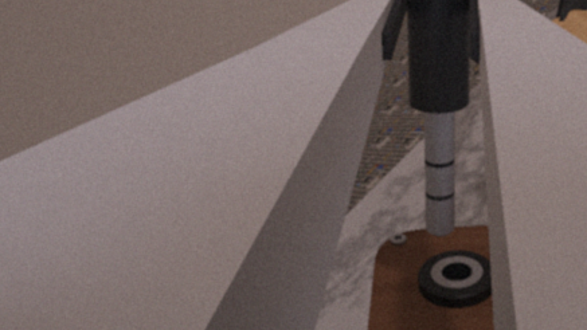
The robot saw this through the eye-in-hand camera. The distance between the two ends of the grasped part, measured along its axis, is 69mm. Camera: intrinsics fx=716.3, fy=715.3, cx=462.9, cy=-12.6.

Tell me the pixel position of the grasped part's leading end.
[440, 230]
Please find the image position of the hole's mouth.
[456, 271]
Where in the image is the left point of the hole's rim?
[441, 272]
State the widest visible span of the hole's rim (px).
31
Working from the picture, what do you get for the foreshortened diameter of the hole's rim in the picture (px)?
19
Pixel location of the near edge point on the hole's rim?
[457, 281]
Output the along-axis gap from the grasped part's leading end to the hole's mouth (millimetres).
13
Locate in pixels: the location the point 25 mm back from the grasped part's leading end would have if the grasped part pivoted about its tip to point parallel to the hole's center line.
[436, 124]
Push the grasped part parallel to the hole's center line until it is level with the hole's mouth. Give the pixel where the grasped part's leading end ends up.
[442, 284]
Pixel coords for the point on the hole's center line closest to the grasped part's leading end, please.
[455, 219]
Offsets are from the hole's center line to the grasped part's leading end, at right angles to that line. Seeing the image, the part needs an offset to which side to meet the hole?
The right
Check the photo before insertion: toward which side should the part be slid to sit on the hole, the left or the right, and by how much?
The right, 3 mm
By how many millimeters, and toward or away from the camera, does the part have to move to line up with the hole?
4 mm away from the camera.
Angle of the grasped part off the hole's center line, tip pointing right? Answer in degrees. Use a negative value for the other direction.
-1
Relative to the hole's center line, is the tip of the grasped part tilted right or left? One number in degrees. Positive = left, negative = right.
+1
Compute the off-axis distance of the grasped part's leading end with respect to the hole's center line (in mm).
6
